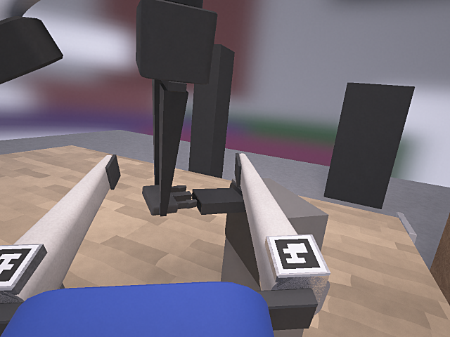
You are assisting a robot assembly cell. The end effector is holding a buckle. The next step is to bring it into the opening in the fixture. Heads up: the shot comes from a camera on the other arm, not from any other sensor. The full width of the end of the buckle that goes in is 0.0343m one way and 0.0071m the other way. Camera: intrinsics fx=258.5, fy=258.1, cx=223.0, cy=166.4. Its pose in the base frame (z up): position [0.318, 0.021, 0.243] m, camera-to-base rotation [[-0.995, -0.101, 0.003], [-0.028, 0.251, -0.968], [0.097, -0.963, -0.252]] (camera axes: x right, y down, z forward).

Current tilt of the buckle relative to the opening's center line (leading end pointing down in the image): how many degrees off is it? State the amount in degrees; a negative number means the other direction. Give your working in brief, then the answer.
Leading end at (190, 195)
30 mm back along its center line: (161, 198)
If it were straight, that would be at (160, 196)
The difference has a component of 2.0 px down in the image
At about 1.05 px/mm, that's 2.0 / 1.05 = 1.9 mm
Its back end leans asin(1.9 / 30) = 4° that way, so its leading end points up in the image
Answer: -4
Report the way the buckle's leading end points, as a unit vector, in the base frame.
[-0.85, -0.53, -0.01]
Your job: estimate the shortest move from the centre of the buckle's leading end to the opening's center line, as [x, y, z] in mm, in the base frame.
[-3.4, 8.6, -2.3]
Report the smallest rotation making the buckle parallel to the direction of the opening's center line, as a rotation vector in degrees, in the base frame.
[0, 0, -10]
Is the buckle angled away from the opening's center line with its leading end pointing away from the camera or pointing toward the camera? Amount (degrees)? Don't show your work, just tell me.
Away, 10°
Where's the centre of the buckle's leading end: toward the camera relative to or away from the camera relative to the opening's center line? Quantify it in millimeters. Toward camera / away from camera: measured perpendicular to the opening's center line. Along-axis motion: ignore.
Unclear from this view: somewhere between 2.0 mm away and 18.0 mm away. I'd look again from closer, or from another side.
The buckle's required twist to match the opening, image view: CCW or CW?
CCW
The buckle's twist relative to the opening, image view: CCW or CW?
CW
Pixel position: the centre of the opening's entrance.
(196, 201)
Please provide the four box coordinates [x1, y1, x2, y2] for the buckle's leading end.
[184, 184, 197, 207]
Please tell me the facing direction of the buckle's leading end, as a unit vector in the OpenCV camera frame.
[0.86, -0.04, 0.51]
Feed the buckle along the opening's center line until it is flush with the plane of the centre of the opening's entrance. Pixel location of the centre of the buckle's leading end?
(194, 195)
